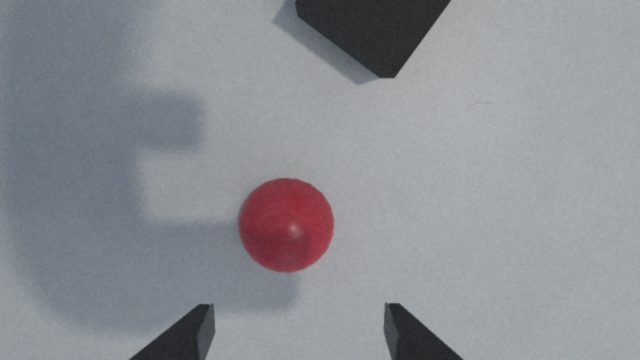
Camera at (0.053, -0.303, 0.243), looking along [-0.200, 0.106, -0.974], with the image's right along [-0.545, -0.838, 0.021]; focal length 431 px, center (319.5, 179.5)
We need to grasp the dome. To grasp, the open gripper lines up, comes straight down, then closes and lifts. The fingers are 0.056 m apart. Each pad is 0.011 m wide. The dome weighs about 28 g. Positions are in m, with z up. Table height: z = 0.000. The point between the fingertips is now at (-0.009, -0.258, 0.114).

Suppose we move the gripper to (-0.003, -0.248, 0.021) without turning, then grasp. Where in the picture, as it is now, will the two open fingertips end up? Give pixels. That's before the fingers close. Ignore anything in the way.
(231, 226) and (335, 225)

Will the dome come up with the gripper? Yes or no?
No
